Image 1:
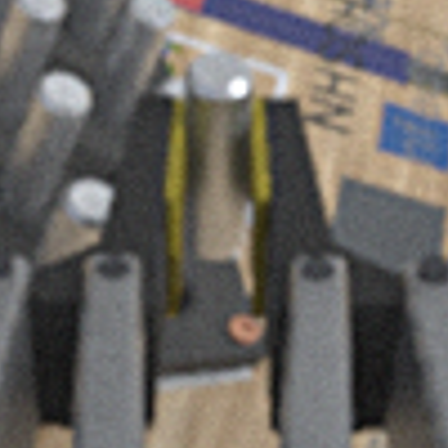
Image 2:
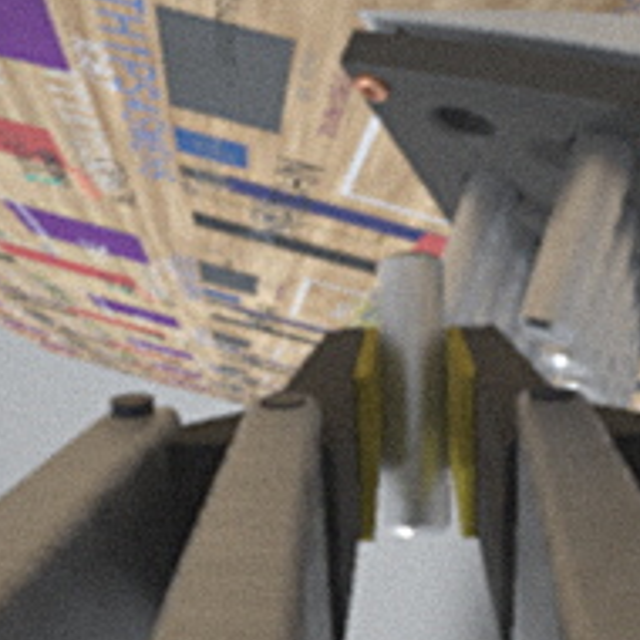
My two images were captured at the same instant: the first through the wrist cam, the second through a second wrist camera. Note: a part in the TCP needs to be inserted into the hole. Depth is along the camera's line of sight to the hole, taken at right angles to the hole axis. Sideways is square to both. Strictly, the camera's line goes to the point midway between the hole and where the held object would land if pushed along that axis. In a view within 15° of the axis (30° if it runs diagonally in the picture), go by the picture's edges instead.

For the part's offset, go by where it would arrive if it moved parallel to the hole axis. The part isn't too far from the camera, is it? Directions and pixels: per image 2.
No, it isn't.

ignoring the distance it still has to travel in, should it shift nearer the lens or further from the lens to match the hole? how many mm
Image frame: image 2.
further from the lens, 6.3 mm

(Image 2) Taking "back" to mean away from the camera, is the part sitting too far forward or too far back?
too far forward

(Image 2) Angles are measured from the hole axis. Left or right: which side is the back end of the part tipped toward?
Right
